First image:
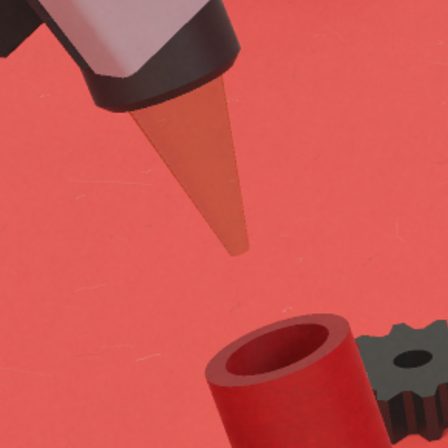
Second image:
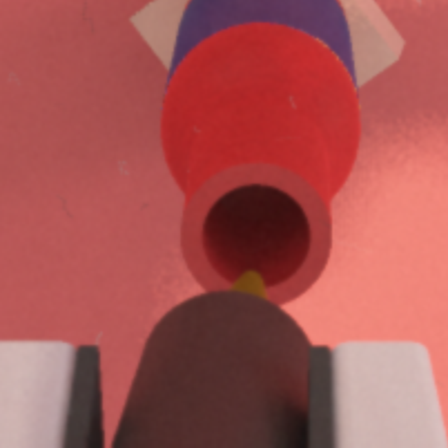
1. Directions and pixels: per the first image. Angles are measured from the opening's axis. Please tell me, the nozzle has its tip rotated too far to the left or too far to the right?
Too far to the right.
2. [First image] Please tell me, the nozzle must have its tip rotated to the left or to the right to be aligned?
To the left.
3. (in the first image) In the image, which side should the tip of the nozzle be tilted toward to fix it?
Left
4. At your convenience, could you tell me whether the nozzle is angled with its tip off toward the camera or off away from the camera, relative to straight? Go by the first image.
Toward
